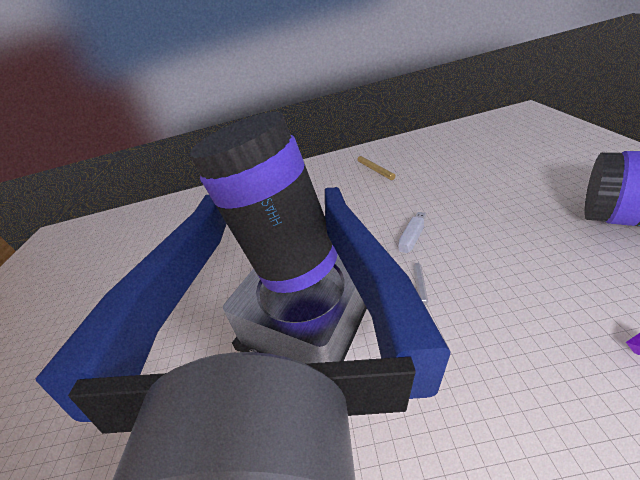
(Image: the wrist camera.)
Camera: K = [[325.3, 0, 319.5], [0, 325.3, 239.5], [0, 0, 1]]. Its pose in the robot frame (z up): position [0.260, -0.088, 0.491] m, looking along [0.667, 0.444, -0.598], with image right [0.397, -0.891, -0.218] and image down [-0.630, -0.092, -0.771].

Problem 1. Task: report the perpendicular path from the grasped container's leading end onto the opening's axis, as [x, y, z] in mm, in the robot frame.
[-8.7, -2.8, -0.4]
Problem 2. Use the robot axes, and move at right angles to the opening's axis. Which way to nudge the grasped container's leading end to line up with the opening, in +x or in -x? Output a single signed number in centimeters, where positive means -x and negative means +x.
+0.87
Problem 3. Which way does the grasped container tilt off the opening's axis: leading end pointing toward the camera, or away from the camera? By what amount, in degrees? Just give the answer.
6.9° toward
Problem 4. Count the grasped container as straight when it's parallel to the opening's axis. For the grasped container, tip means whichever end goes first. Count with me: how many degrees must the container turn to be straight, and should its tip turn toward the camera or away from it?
6.9 degrees, away from the camera.
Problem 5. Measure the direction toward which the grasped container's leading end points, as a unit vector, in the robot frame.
[0.02, -0.10, -0.99]
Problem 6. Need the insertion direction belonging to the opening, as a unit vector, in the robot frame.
[0.00, 0.12, -0.99]
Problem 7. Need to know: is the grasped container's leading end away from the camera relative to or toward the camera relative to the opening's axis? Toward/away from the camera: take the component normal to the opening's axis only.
away
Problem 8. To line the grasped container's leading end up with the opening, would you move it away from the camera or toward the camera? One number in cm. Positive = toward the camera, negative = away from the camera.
+0.88
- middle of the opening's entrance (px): x=300, y=285
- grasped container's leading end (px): x=299, y=264
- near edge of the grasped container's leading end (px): x=304, y=289
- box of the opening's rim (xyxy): [259, 256, 341, 320]
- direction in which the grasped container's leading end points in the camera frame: [0.32, 0.77, 0.56]
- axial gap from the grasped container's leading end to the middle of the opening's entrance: 1.18 cm
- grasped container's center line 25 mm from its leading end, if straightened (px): x=293, y=237
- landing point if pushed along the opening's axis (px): x=301, y=275
